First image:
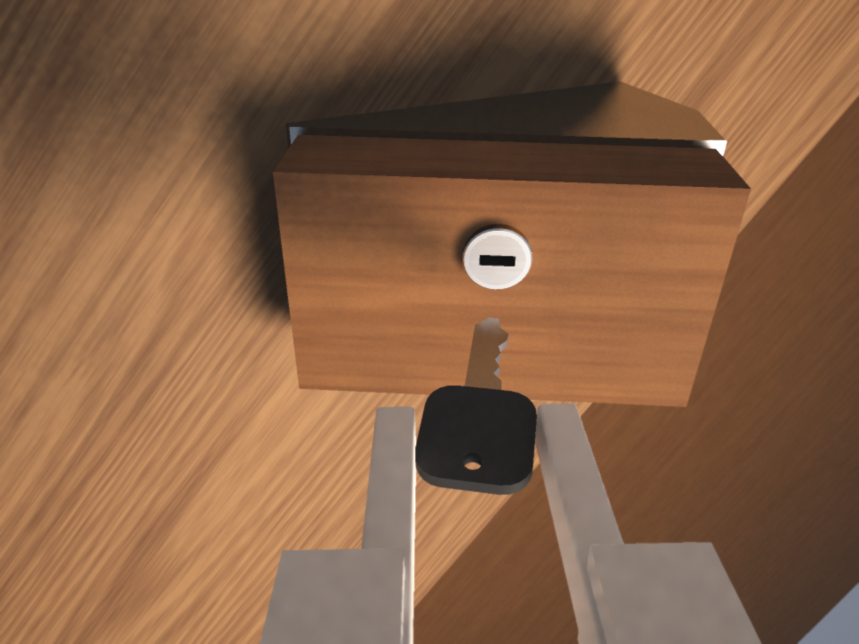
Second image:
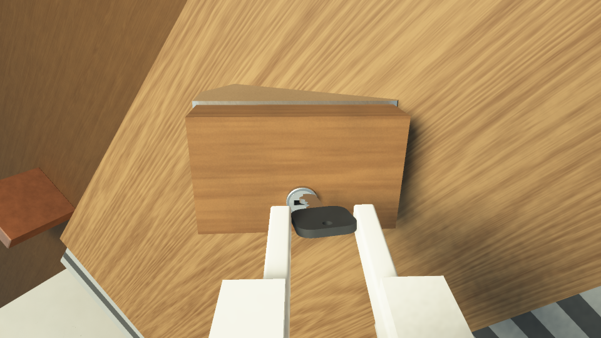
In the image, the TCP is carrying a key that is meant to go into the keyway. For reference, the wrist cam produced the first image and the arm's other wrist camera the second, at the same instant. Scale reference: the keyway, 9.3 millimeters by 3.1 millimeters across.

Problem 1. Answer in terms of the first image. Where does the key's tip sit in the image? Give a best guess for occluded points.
(493, 321)
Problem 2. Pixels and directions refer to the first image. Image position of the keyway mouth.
(497, 260)
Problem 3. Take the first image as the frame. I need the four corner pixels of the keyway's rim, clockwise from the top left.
(479, 254), (516, 256), (514, 266), (478, 265)
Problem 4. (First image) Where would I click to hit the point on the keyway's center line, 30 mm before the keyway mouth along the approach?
(501, 326)
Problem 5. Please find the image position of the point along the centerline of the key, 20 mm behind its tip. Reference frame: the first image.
(484, 382)
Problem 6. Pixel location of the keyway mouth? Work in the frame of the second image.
(302, 202)
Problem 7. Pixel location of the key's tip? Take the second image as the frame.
(305, 196)
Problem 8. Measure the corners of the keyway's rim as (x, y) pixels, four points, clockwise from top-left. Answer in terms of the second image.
(293, 200), (310, 199), (310, 204), (293, 205)
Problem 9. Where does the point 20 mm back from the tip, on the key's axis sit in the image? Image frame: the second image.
(314, 208)
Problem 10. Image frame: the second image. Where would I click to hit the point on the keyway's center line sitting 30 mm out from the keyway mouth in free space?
(307, 232)
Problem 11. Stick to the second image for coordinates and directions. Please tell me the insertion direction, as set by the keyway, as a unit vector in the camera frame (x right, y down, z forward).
[-0.07, -0.37, 0.92]
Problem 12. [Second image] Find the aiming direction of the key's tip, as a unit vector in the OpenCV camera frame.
[-0.18, -0.19, 0.96]
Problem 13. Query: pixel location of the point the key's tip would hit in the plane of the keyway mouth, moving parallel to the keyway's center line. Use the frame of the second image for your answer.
(303, 185)
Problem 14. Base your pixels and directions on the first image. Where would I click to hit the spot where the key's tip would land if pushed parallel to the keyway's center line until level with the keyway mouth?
(492, 295)
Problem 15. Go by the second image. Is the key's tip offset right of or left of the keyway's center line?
Right
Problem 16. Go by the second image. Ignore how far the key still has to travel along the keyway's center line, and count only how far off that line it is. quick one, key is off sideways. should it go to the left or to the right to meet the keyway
to the left
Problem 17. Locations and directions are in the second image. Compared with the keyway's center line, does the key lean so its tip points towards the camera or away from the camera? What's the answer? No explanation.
Away
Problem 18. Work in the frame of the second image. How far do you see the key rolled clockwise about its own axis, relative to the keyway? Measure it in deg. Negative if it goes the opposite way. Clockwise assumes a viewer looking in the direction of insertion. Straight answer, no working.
-2
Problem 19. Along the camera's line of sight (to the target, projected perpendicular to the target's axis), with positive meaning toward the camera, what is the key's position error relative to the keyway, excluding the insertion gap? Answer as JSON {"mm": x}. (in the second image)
{"mm": 10}
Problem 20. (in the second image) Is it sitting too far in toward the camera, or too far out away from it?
Too far in toward the camera
